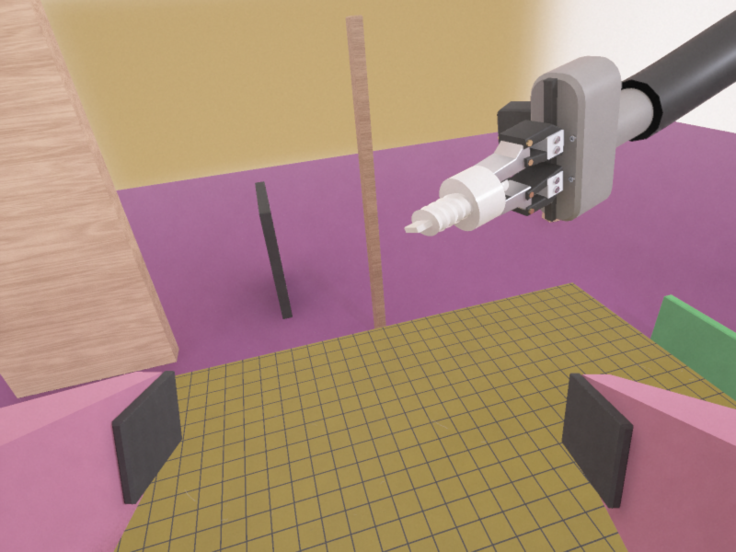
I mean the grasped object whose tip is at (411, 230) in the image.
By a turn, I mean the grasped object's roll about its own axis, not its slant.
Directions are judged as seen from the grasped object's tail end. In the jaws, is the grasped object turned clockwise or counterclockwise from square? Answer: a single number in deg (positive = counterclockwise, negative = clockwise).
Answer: -22

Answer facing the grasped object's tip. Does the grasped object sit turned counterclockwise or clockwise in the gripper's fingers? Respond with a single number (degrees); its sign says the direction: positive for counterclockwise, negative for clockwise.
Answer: 22

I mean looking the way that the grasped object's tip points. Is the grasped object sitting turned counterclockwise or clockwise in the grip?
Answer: clockwise
